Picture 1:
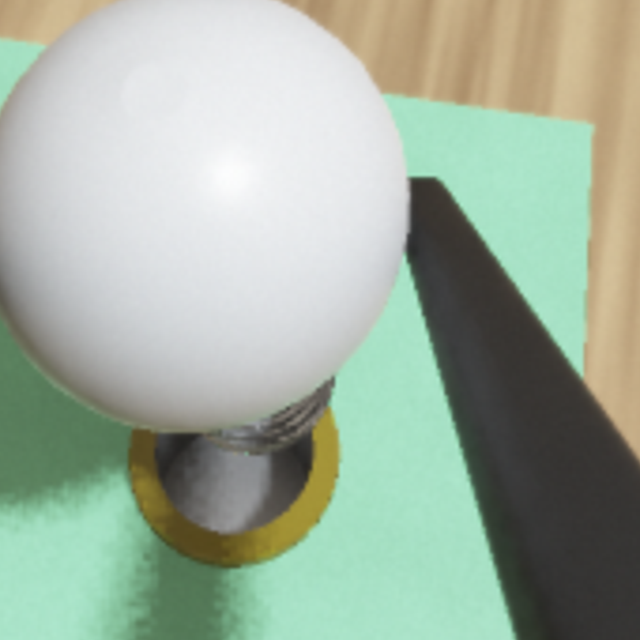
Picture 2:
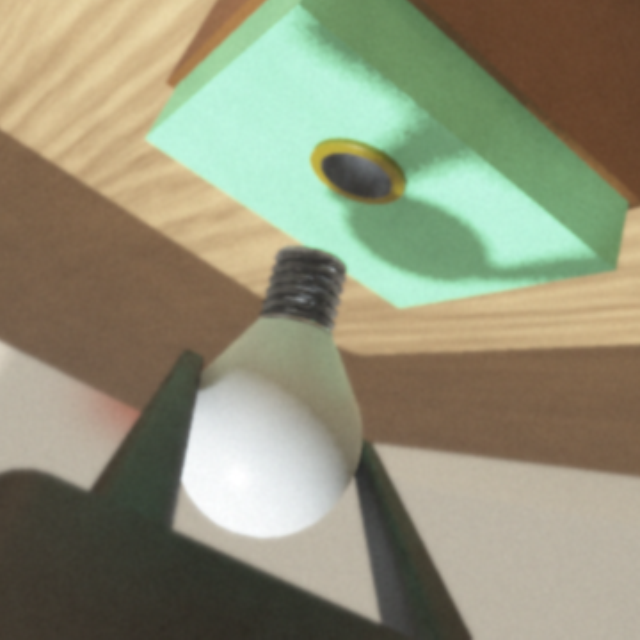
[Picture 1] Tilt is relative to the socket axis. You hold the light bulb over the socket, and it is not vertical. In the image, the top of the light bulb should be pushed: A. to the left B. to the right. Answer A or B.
B
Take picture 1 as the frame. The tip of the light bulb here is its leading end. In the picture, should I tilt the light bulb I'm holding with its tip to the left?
Yes
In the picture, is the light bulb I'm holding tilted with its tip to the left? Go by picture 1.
No
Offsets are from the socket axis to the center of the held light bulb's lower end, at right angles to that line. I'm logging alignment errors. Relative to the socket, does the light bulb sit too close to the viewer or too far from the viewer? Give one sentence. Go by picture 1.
It sits too close to the viewer.
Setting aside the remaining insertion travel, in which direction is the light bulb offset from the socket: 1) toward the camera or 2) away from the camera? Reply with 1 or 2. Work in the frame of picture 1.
1
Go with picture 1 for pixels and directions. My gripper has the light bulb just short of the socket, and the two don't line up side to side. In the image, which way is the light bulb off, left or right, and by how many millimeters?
Right, 2.6 mm
